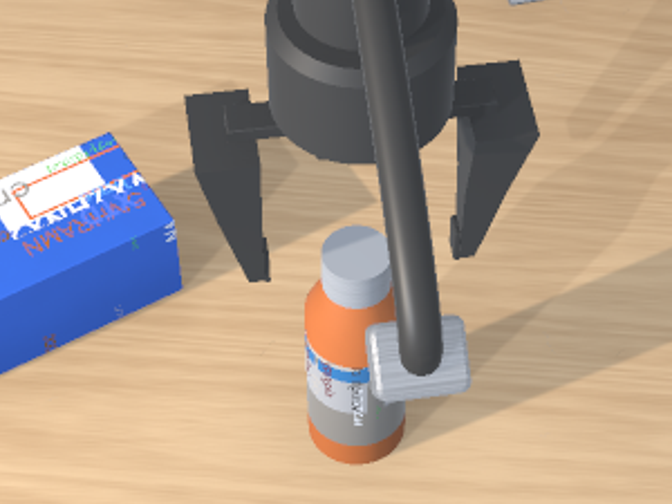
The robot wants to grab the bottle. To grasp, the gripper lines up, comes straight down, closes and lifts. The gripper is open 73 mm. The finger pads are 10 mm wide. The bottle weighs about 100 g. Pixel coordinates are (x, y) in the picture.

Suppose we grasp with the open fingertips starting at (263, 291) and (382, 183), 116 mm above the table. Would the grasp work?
No.
